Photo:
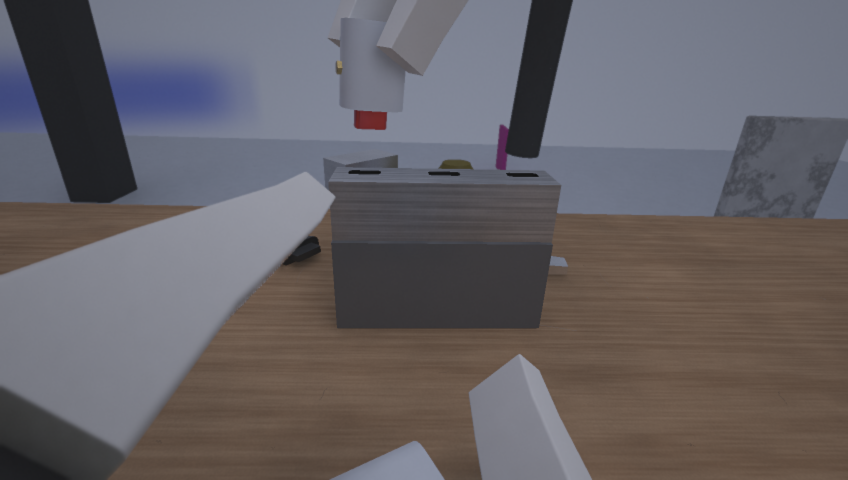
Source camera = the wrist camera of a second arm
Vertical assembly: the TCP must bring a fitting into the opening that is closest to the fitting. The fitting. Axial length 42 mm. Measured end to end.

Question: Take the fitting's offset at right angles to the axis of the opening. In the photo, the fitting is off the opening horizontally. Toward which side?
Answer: The right side
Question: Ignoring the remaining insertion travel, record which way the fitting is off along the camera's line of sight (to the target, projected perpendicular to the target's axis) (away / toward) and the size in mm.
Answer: Away, 3.6 mm
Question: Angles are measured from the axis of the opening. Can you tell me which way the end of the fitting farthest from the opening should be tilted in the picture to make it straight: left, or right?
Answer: Left
